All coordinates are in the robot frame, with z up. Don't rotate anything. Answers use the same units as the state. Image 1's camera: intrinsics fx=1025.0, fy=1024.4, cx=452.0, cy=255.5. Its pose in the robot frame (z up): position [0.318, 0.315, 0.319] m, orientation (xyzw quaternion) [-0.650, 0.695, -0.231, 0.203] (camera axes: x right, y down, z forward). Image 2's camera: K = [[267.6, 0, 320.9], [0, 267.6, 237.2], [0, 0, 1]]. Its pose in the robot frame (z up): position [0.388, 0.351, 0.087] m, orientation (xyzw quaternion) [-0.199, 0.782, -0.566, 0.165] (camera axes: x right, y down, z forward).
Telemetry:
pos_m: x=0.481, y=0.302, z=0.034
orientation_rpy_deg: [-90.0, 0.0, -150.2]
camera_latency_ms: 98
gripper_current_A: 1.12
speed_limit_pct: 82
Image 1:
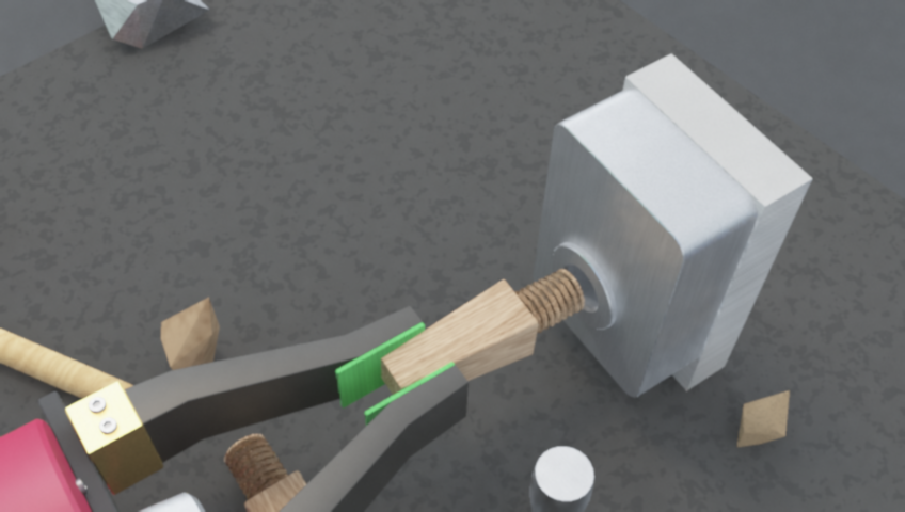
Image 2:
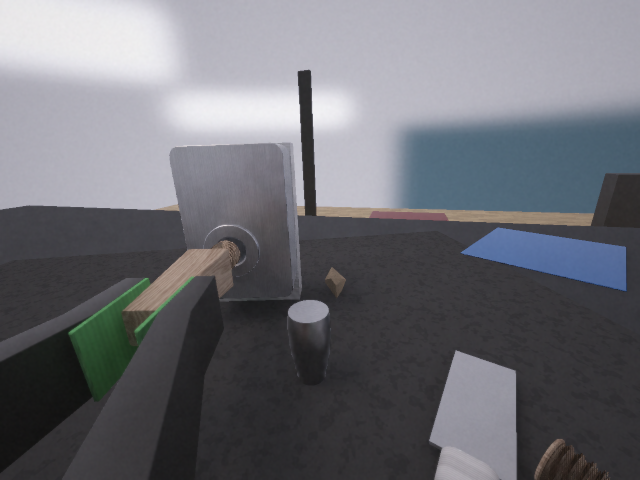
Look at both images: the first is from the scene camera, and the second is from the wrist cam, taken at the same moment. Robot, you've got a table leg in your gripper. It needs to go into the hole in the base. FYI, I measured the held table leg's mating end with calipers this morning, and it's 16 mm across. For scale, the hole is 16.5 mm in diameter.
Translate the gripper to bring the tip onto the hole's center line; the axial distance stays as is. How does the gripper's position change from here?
x=-0.001, y=-0.001, z=0.000
